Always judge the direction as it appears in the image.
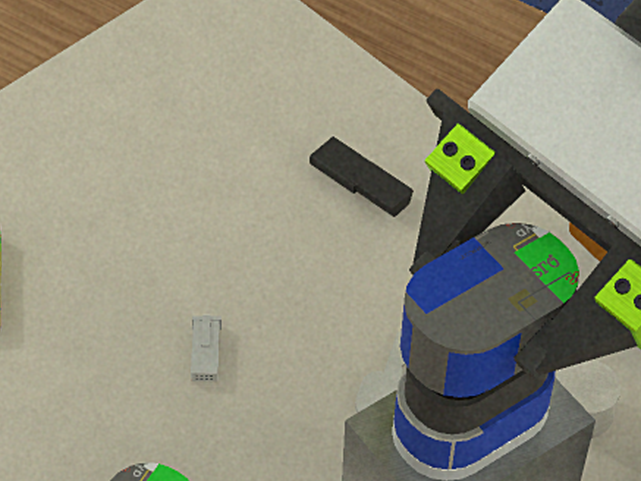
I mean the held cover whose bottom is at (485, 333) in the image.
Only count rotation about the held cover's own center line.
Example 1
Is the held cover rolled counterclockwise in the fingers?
No

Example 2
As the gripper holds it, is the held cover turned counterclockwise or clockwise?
Clockwise
